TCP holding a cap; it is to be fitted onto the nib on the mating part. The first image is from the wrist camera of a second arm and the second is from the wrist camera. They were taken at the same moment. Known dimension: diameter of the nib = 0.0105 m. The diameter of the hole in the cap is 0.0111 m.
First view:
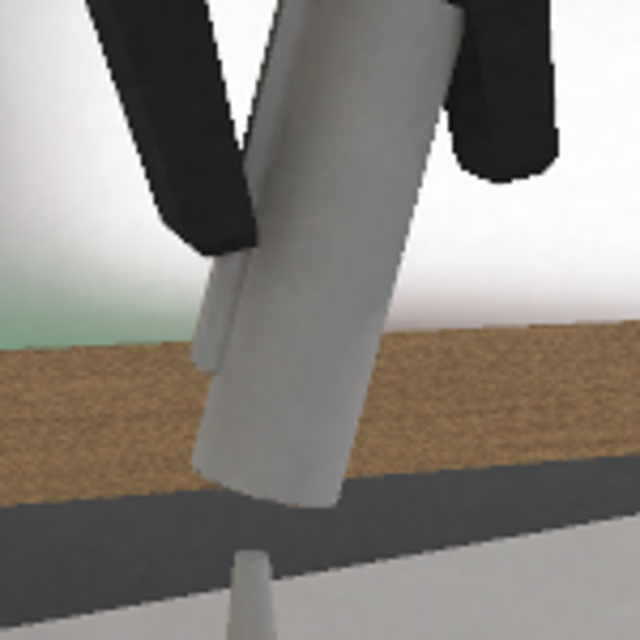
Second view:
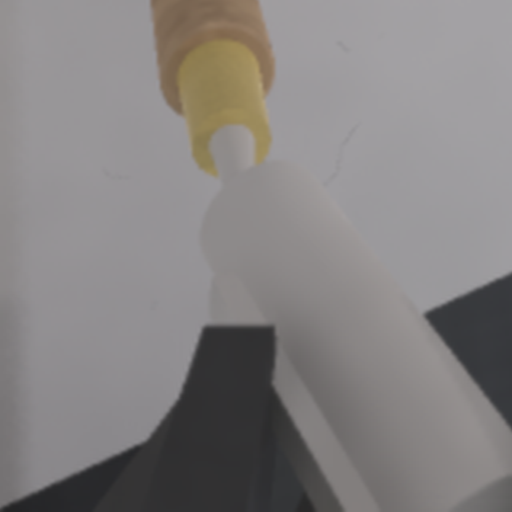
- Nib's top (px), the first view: (251, 555)
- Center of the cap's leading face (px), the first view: (263, 484)
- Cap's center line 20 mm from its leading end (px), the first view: (317, 276)
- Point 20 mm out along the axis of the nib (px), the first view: (253, 344)
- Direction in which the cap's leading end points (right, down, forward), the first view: [-0.28, 0.93, 0.24]
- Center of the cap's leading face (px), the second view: (261, 219)
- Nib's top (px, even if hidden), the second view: (241, 196)
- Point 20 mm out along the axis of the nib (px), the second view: (266, 321)
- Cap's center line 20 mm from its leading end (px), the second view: (342, 338)
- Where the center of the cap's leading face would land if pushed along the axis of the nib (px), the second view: (254, 183)
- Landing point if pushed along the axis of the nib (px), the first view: (263, 549)

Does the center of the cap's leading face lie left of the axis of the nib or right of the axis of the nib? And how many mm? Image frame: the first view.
1.0 mm right

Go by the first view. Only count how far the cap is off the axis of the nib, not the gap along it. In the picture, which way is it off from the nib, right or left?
right

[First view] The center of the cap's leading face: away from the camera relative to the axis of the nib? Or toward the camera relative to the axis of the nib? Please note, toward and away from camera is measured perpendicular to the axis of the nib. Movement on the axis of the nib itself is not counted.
Away

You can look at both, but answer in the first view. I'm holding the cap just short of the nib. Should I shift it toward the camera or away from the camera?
I should shift it toward the camera.

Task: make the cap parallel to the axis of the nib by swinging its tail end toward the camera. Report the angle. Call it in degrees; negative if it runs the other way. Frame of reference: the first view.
4

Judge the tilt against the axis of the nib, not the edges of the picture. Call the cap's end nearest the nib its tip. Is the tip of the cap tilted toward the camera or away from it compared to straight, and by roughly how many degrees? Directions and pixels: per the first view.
Toward the camera, 4°

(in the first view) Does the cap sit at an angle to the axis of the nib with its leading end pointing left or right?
Left

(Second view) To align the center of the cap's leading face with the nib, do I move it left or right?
Left

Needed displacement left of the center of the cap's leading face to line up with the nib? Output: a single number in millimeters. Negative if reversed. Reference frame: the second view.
1.6

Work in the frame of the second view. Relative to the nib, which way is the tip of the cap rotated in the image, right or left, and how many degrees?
Left, 14 degrees

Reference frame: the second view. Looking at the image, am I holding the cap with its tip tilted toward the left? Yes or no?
Yes

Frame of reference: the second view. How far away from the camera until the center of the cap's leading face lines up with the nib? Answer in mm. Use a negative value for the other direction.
1.2

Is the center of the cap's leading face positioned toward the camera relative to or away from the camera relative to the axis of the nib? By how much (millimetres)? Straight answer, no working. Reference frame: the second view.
1.2 mm toward
